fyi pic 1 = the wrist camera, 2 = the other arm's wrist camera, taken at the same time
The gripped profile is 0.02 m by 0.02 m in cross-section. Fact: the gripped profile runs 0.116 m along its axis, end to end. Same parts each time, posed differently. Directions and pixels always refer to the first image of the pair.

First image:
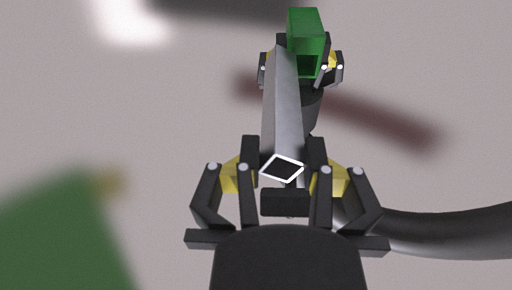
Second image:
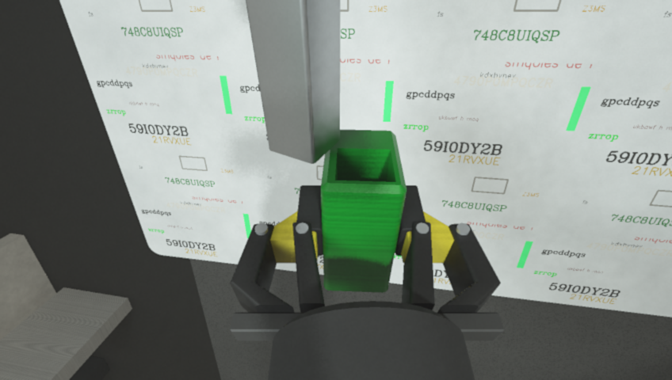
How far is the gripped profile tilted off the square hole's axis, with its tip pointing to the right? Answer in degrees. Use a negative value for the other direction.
1

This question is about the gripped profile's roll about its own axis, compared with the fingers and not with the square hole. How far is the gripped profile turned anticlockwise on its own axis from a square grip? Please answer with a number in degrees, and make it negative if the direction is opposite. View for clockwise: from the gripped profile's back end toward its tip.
-27

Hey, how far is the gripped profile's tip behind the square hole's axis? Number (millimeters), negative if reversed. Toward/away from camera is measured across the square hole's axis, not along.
-11.8

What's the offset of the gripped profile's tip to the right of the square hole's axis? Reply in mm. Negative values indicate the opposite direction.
-20.3

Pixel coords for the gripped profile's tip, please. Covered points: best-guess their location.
[280, 58]

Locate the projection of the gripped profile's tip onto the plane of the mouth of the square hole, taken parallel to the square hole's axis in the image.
[280, 57]

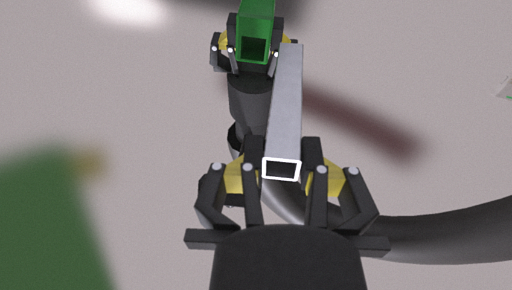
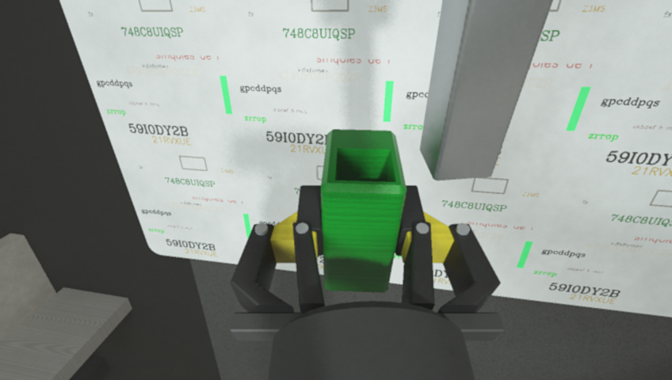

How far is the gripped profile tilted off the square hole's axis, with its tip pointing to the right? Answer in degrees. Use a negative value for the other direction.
3

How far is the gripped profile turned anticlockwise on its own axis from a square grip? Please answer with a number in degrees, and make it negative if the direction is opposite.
0

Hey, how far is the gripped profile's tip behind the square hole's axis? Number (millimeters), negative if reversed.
1.5

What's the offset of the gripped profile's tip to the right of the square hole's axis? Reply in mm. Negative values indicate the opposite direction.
31.6

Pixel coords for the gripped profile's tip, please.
[290, 54]

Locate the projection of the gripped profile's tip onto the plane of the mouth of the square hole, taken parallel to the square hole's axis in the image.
[290, 53]

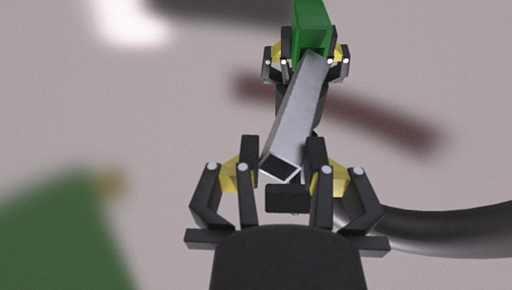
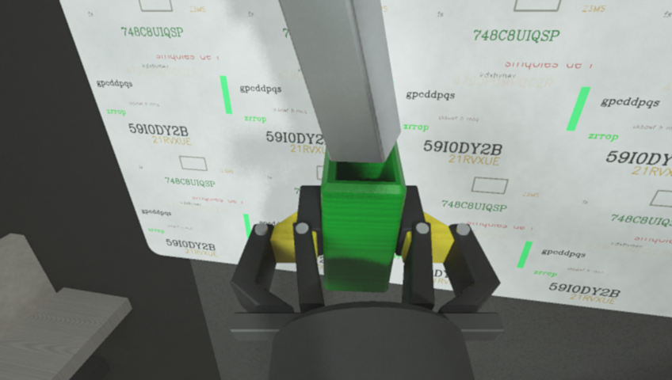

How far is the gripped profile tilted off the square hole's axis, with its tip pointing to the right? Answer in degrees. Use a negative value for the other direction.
14

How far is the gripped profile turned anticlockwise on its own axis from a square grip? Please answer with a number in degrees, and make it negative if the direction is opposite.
-23

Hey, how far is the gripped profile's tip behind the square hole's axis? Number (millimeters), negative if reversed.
0.1

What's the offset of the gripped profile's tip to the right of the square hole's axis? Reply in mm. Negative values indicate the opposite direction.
0.0

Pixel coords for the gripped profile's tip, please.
[311, 63]

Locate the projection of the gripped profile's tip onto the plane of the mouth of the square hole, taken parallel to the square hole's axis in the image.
[310, 59]

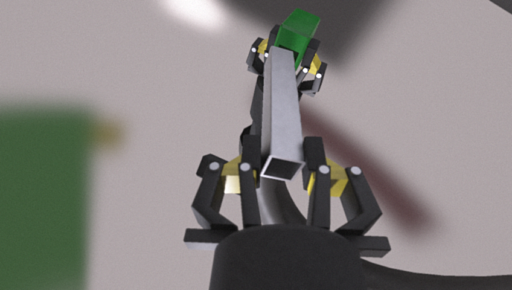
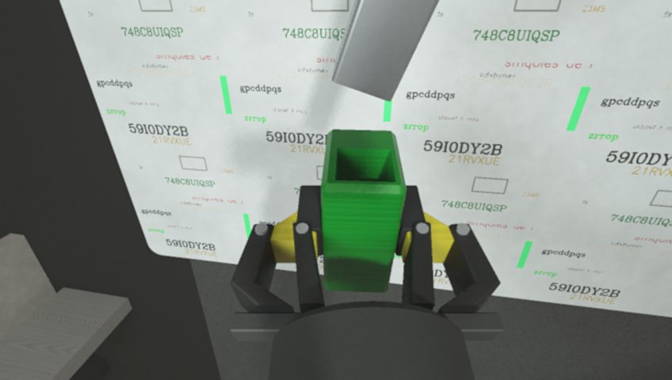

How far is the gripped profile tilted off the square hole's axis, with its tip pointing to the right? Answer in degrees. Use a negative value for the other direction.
-17

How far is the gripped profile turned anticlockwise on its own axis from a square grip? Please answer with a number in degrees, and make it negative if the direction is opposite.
-16

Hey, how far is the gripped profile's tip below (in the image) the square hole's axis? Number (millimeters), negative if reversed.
-10.1

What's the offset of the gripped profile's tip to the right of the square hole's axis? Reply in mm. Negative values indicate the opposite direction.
0.4

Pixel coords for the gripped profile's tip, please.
[278, 59]

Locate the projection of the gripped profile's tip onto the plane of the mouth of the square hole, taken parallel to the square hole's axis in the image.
[286, 47]

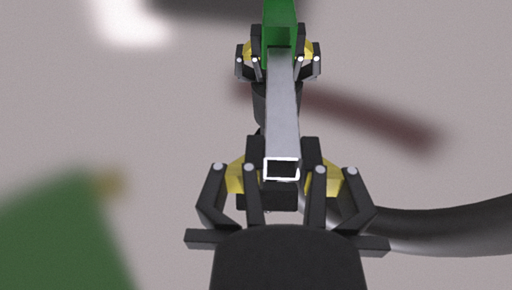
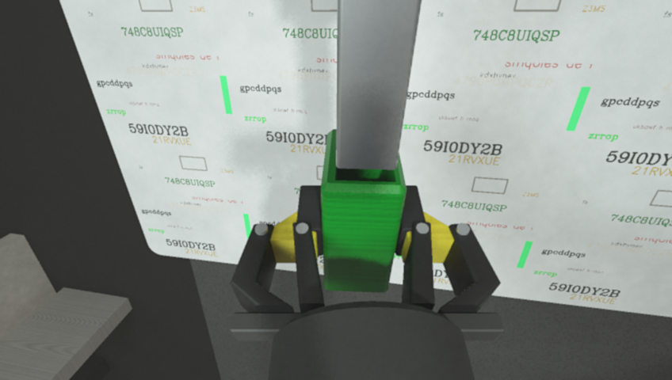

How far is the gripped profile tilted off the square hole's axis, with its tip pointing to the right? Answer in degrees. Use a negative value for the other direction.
0

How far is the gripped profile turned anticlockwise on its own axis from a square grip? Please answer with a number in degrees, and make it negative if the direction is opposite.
0

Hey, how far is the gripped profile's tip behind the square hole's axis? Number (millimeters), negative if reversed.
0.0

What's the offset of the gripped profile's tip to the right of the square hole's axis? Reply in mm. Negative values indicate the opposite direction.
0.0

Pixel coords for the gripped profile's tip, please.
[278, 59]

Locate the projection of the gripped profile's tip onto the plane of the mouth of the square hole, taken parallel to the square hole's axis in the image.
[278, 56]
